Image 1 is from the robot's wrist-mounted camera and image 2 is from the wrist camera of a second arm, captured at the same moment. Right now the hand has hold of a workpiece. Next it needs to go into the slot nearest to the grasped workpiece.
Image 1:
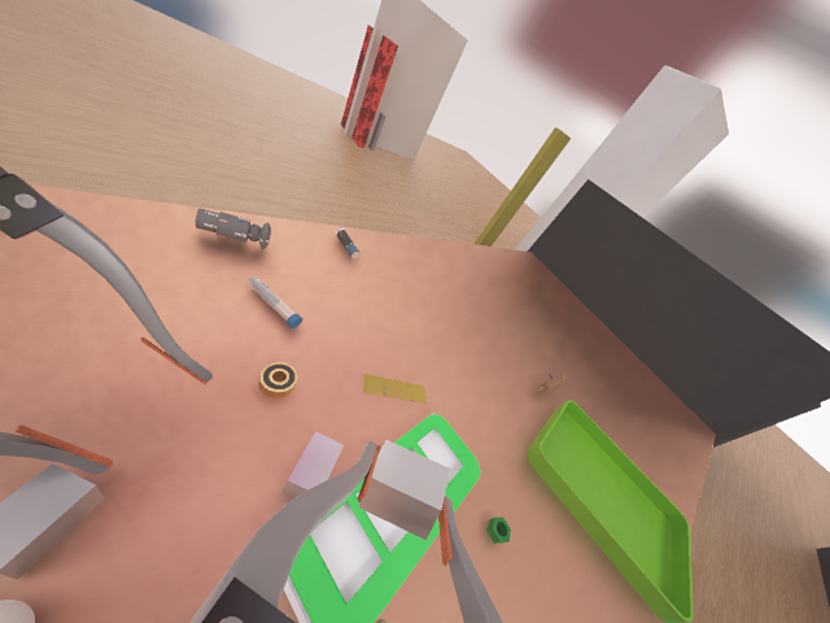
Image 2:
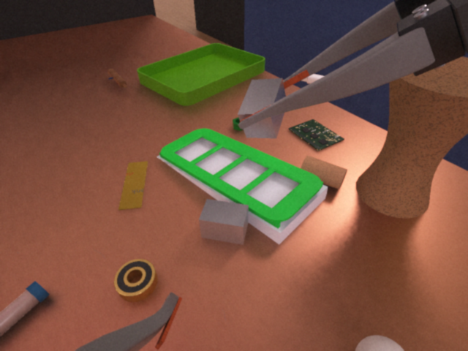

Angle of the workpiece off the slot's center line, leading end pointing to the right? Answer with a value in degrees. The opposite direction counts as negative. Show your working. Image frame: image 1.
Leading end at (399, 502)
20 mm back along its center line: (409, 475)
If it were straight, that would be at (420, 487)
The difference has a component of 9.5 px to the left
At about 1.95 px/mm, that's 9.5 / 1.95 = 4.9 mm
Its back end leans asin(4.9 / 20) = 14° that way, so its leading end points to the right
Answer: +14
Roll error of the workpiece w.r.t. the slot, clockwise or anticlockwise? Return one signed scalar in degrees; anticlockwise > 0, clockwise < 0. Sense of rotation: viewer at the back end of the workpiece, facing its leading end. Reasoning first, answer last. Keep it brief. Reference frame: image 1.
Across its leading end, its midline runs from (368, 487) to (431, 517)
Matched to the slot, that would run from (375, 477) to (426, 529)
So it's rolled about 23° anticlockwise
Answer: +23
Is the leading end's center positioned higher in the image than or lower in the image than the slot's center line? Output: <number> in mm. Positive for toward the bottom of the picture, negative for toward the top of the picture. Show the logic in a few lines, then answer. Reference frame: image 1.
Leading end at (399, 502), slot at (347, 547)
Gap along the axis ≈ 63.0 mm
Pushed straight in, it lands at (350, 537)
Its miss has a component of 10.2 px toward the top of the picture
Scale that way ≈ 2.07 px/mm
Offset = 10.2 / 2.07 = 4.9 mm
Answer: -4.9
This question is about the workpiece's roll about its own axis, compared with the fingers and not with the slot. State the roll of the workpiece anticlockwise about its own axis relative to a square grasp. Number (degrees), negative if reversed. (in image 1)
-1
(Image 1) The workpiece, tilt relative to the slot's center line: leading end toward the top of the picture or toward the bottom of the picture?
down
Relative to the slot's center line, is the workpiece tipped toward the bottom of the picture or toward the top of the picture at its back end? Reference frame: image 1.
up
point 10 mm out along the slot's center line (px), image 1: (354, 542)
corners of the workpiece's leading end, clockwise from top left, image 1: (376, 469), (436, 497), (426, 540), (358, 507)
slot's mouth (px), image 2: (273, 187)
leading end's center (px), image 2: (267, 120)
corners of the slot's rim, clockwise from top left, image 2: (245, 192), (274, 169), (300, 182), (271, 207)
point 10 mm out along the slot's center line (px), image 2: (273, 178)
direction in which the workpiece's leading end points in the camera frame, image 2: [0.30, 0.56, 0.77]
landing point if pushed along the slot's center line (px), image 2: (267, 186)
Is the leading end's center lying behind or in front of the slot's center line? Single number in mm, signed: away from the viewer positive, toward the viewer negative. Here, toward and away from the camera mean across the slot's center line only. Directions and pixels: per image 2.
+0.3
